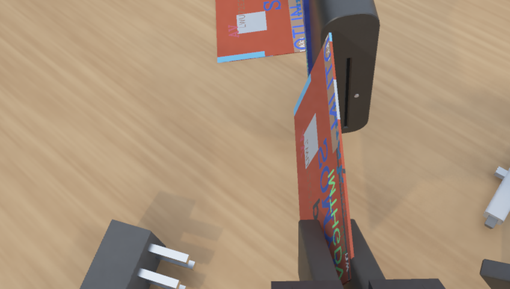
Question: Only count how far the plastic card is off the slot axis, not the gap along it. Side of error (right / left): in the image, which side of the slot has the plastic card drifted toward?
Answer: Left
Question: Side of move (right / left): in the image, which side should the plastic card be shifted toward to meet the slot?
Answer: Right
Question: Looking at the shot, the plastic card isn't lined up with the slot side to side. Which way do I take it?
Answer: Right
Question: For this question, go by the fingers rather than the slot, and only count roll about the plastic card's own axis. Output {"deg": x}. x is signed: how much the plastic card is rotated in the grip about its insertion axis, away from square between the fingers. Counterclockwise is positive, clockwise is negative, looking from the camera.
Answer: {"deg": -10}
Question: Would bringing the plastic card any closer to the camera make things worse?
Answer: Yes
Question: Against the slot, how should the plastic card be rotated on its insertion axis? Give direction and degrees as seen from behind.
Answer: Anticlockwise 17°
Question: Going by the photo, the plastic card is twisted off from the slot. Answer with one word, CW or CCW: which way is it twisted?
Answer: CW
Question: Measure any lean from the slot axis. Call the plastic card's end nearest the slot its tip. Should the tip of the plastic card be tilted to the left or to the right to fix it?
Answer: The tip should be tilted to the left.
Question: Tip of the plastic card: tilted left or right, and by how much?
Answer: Right by 5°
